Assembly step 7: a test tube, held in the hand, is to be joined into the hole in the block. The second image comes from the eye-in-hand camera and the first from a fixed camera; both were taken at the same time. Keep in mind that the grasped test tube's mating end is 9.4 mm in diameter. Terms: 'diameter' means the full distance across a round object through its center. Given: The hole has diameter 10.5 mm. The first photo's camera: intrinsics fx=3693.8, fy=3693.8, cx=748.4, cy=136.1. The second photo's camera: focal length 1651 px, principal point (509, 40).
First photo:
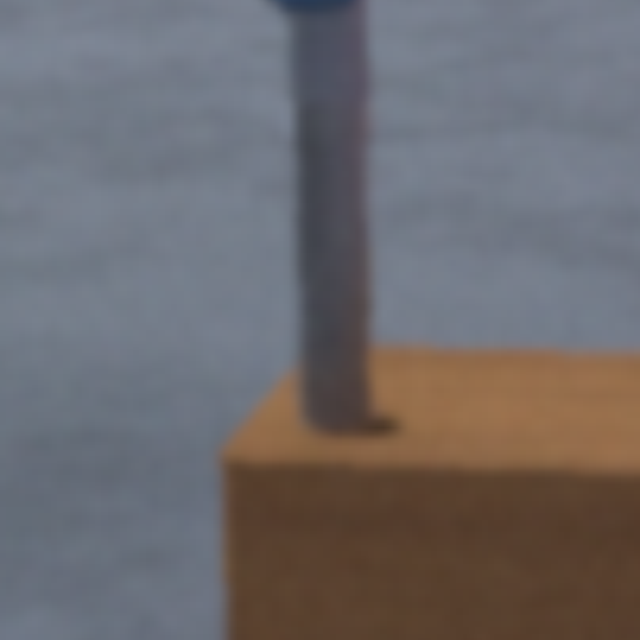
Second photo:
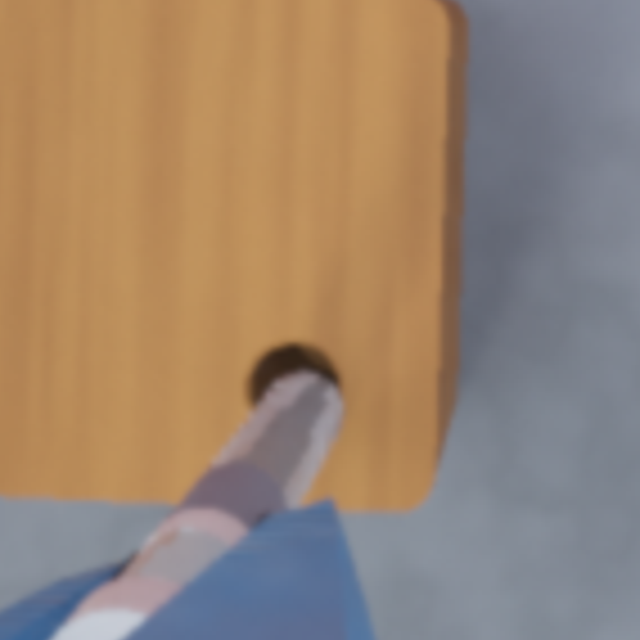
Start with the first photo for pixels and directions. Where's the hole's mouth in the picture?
(359, 424)
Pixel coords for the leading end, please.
(336, 425)
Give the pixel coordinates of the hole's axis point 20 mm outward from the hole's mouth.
(355, 261)
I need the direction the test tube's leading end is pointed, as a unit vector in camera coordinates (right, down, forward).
[0.00, 0.98, 0.19]
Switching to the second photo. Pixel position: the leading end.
(304, 411)
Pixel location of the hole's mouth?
(293, 389)
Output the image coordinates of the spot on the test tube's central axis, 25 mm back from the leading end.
(265, 469)
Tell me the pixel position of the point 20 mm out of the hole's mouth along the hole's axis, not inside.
(261, 432)
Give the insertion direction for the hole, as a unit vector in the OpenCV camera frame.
[0.03, -0.01, 1.00]
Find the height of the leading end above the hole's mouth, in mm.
0.2
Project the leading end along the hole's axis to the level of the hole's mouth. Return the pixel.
(304, 410)
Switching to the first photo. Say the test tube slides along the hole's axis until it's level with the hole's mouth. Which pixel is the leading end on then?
(336, 427)
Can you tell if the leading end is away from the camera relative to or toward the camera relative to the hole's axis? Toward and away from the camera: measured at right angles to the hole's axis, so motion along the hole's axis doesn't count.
toward
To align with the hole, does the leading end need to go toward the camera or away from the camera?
away
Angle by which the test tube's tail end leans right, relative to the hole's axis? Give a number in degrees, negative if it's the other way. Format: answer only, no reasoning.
0.0
